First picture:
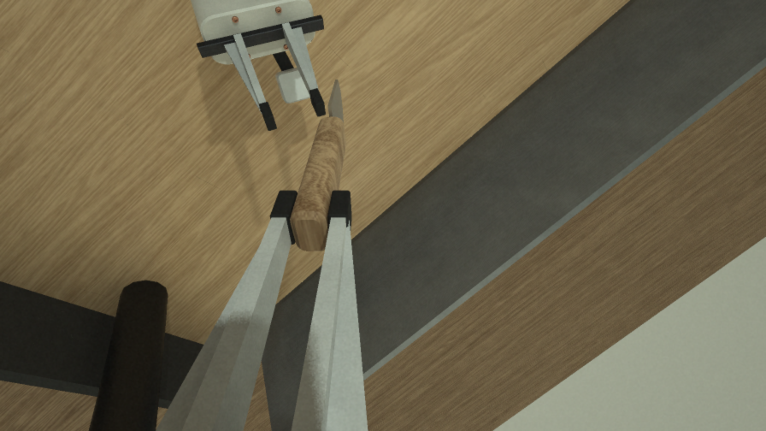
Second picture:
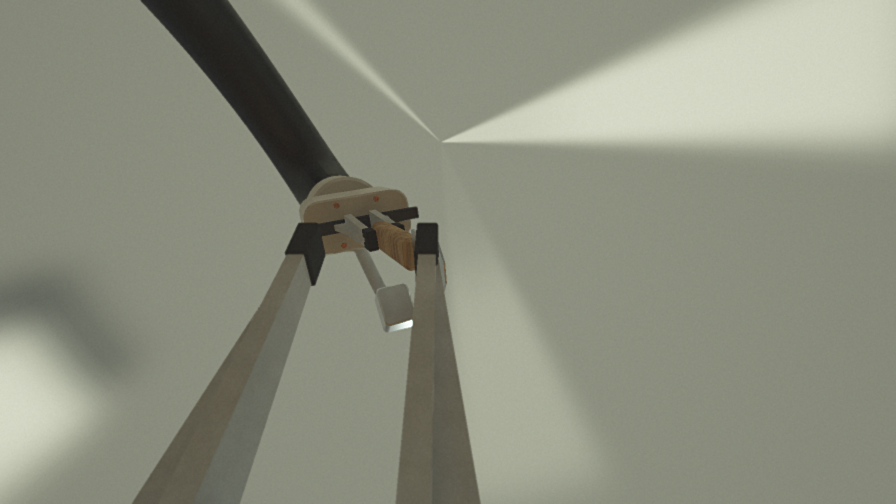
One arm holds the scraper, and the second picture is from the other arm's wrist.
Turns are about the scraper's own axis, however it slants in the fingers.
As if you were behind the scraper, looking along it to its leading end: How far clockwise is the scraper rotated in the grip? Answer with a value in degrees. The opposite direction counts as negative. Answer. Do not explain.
-2.9
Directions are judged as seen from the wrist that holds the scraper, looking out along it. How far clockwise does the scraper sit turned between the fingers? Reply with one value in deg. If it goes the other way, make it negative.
-2.9
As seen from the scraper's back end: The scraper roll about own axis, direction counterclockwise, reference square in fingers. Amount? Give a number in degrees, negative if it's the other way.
2.9
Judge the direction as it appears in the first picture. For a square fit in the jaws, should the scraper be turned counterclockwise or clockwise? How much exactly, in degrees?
2.9 degrees clockwise
